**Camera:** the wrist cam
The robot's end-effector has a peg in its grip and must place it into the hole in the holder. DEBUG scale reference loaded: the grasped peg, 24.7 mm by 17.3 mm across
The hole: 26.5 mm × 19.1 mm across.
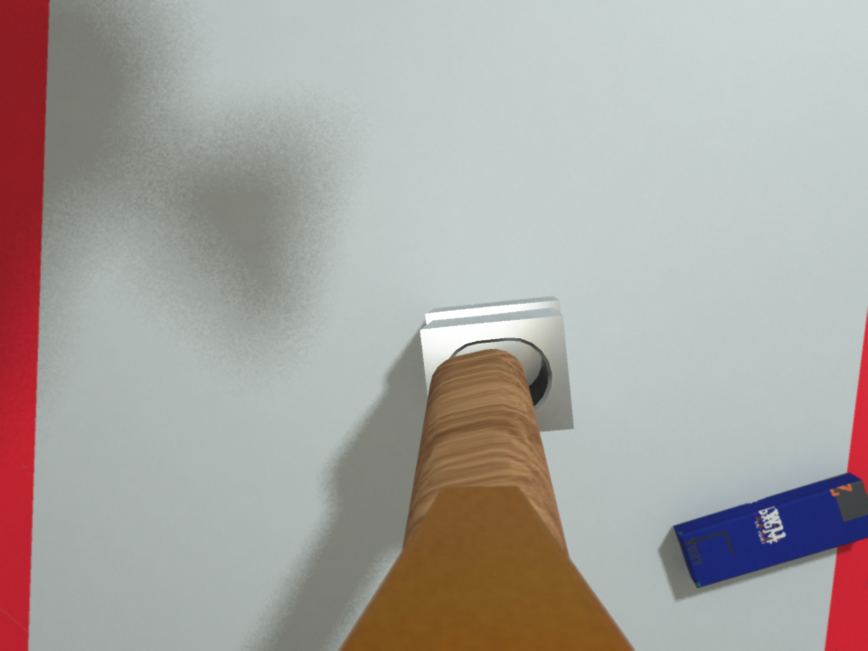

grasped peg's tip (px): (478, 385)
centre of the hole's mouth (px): (496, 379)
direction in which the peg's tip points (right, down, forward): [0.05, -0.23, 0.97]
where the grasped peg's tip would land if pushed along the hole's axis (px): (478, 382)
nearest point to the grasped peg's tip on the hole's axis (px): (496, 381)
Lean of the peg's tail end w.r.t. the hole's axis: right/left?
right
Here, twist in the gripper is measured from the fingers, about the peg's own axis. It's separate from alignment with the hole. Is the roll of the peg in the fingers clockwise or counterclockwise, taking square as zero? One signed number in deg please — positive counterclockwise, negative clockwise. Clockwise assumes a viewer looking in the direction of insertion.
12
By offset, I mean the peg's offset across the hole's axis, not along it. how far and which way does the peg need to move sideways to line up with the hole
4.7 mm right
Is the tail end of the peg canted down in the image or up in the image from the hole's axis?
down
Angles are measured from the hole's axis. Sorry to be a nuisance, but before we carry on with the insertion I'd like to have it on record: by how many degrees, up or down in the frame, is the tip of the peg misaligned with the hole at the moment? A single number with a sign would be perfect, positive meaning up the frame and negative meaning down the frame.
+9°
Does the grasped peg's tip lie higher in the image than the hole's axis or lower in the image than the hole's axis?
lower
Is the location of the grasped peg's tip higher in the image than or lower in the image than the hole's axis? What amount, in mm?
lower, 0.9 mm
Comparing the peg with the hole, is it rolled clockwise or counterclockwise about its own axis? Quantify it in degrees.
counterclockwise, 7°
